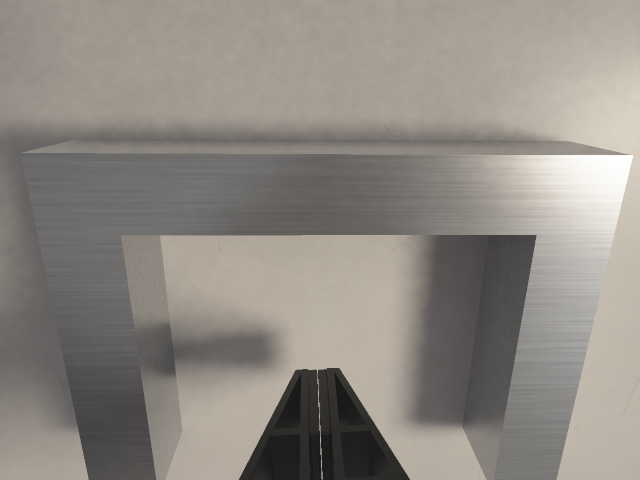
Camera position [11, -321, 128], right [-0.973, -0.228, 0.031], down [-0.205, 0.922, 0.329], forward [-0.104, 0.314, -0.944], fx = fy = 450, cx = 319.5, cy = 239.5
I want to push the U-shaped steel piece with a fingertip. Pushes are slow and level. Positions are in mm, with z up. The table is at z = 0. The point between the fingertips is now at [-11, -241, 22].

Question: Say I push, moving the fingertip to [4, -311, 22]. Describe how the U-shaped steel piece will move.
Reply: It slides along with almost no turn.

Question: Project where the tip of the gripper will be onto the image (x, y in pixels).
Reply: [324, 133]
